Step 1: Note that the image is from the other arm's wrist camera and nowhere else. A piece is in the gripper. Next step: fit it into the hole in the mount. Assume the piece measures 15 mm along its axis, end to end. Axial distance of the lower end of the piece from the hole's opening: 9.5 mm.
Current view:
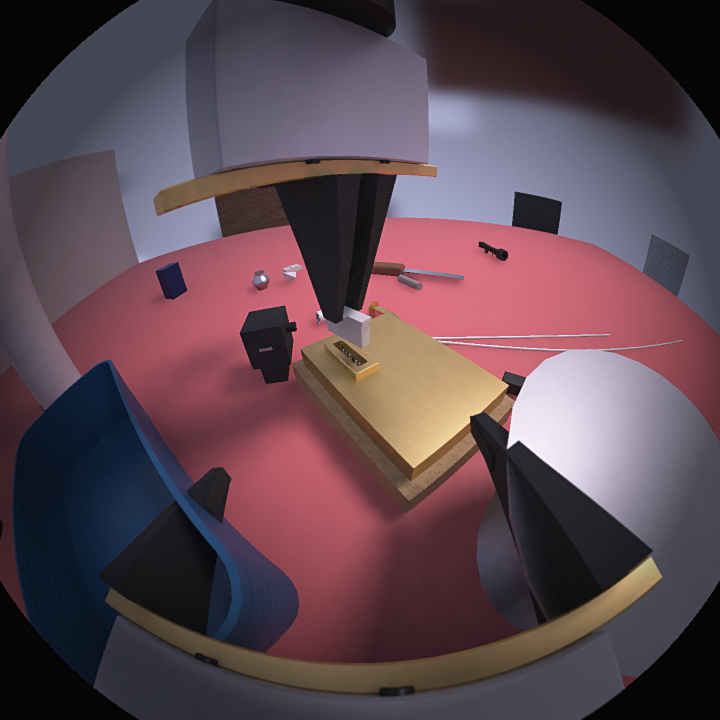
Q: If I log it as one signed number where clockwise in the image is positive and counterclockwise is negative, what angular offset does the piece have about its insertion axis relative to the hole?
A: -12°
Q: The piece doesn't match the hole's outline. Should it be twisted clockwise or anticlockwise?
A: clockwise
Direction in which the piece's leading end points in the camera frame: [0.04, 0.76, 0.65]
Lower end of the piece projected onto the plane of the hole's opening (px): (349, 352)
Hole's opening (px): (349, 352)
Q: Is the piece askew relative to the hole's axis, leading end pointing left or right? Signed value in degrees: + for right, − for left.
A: -1
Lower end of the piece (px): (347, 336)
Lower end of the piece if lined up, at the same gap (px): (347, 336)
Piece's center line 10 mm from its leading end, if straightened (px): (345, 318)
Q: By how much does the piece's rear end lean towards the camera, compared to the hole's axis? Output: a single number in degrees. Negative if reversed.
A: +2
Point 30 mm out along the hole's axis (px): (343, 298)
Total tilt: 3°
